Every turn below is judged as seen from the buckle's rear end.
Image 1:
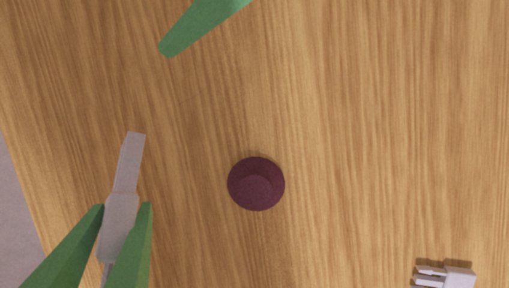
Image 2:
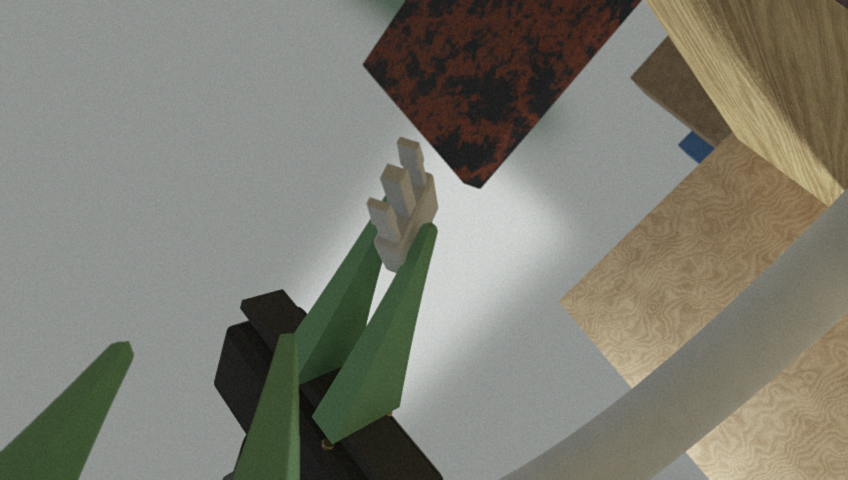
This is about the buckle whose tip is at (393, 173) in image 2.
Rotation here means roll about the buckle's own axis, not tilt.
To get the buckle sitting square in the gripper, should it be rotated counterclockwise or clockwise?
Counterclockwise
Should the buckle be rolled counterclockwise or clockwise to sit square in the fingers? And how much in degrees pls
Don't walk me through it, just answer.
Counterclockwise, 24.8 deg
